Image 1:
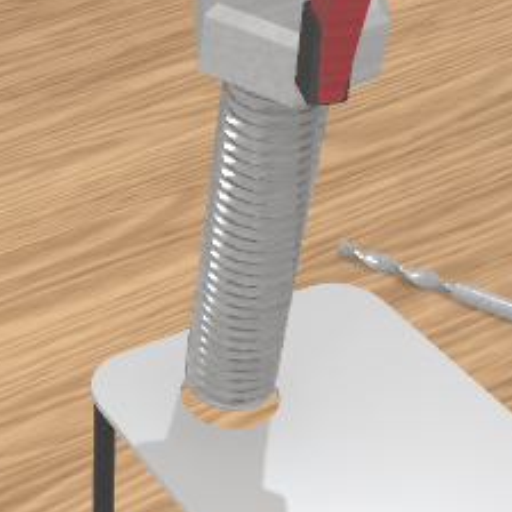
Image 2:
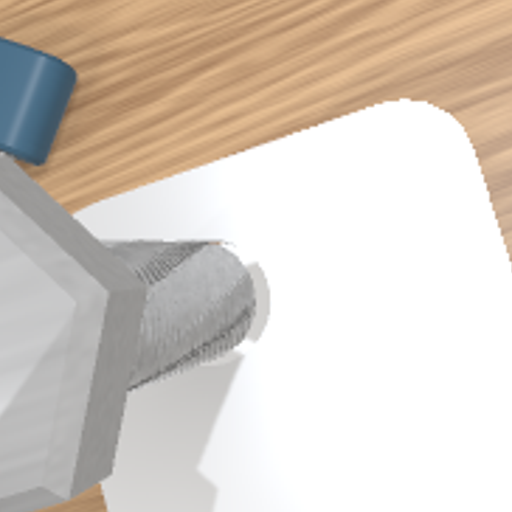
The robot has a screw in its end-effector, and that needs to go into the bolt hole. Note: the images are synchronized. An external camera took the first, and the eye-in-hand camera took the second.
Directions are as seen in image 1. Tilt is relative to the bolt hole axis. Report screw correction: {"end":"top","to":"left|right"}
{"end":"top","to":"left"}

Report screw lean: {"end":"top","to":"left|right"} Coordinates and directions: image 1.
{"end":"top","to":"right"}

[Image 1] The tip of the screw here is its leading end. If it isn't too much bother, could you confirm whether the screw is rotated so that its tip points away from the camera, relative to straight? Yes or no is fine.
Yes

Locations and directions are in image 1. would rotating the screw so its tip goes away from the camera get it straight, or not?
no

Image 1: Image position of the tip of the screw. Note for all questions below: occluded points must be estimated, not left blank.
(229, 377)

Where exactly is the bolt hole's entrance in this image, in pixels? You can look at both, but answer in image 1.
(229, 394)

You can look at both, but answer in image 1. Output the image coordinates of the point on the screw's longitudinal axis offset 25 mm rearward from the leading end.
(242, 298)

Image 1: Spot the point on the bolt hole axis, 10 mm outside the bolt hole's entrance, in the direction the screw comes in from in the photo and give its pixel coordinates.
(232, 359)

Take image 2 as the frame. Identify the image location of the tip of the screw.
(198, 300)

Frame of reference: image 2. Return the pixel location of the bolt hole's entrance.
(208, 302)

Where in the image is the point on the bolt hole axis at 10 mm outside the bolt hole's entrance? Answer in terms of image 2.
(194, 296)

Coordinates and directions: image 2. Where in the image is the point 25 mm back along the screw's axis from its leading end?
(159, 308)

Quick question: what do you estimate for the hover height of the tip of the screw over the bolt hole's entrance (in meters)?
0.0052

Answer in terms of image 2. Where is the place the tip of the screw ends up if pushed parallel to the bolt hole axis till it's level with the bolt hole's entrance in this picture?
(206, 303)

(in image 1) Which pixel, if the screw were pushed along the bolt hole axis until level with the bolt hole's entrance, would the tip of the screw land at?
(228, 395)
